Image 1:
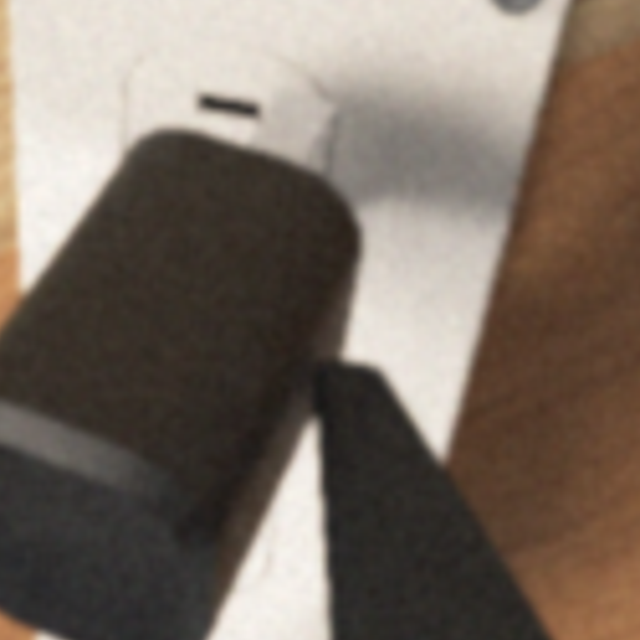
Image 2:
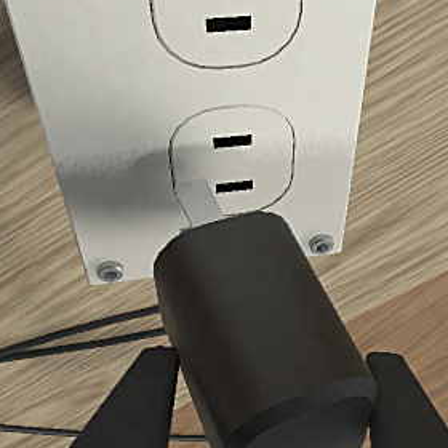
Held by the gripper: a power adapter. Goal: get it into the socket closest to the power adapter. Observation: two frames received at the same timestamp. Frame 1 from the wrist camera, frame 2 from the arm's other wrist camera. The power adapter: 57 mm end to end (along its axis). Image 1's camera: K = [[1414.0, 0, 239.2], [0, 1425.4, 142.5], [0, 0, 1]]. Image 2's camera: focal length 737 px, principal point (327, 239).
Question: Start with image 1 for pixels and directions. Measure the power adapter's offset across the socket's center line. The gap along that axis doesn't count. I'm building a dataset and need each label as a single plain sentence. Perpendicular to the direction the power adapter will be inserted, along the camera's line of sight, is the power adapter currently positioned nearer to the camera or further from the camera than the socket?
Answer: It is positioned nearer to the camera.

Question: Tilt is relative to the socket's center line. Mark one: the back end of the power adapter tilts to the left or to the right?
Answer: left

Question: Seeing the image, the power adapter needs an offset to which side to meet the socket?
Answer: The left

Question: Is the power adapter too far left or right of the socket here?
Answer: right

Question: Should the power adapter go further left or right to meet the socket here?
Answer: left
